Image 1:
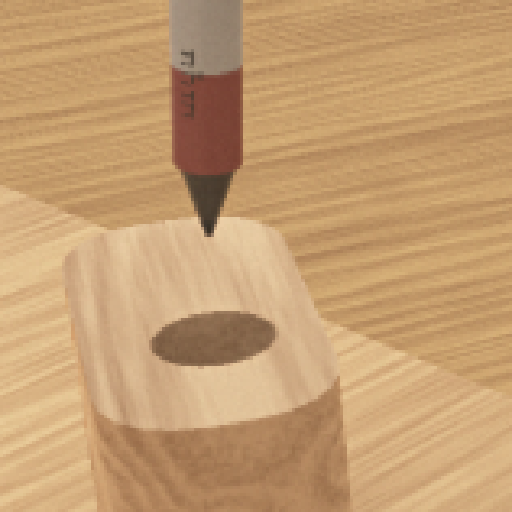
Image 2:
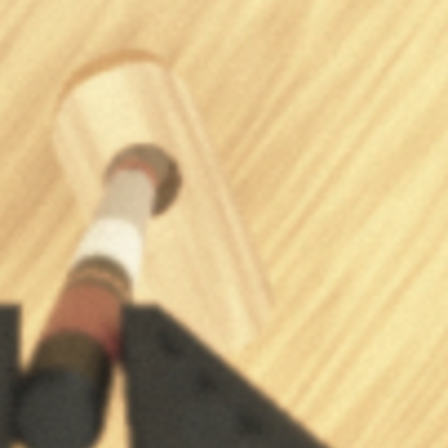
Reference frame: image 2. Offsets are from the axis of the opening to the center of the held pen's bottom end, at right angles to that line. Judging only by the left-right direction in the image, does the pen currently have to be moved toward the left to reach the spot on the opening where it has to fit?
No

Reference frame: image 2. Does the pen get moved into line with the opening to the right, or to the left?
right

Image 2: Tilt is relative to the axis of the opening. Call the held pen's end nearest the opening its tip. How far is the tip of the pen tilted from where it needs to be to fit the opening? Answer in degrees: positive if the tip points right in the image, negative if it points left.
+5°

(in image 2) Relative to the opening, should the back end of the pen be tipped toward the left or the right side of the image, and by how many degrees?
Toward the right side, 5 degrees

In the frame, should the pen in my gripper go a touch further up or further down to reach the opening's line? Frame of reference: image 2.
down

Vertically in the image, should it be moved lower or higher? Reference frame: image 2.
Lower

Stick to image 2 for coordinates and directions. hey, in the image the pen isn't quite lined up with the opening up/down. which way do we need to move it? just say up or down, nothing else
down
